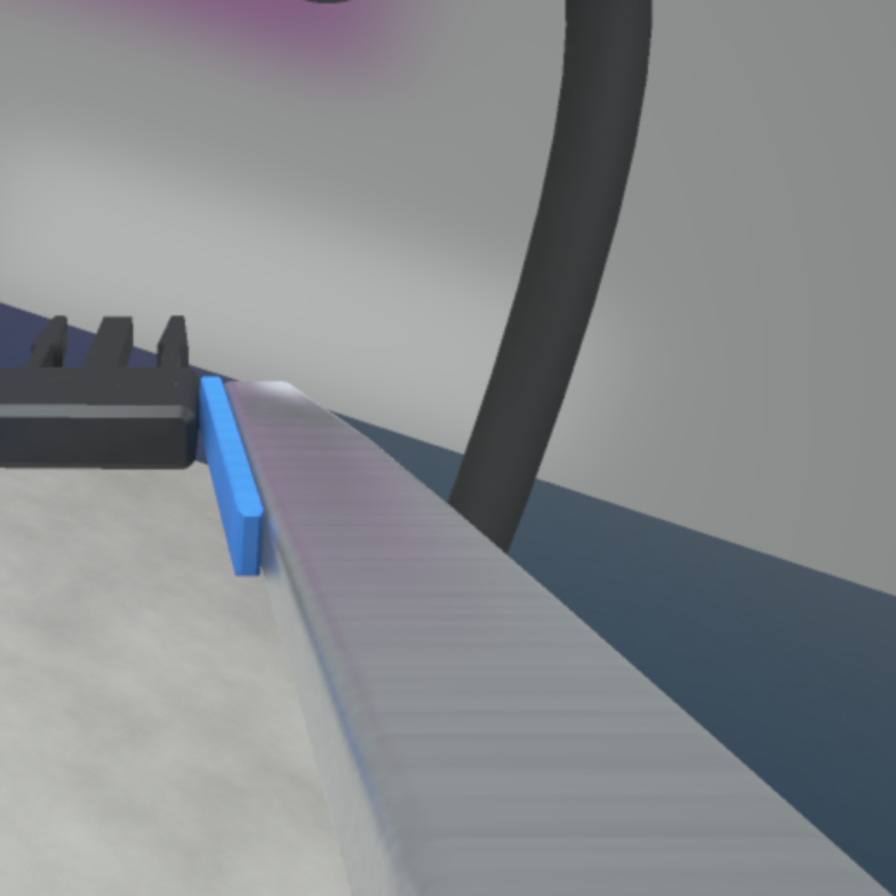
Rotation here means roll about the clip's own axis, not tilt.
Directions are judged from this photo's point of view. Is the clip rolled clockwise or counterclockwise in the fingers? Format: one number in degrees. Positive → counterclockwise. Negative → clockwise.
2
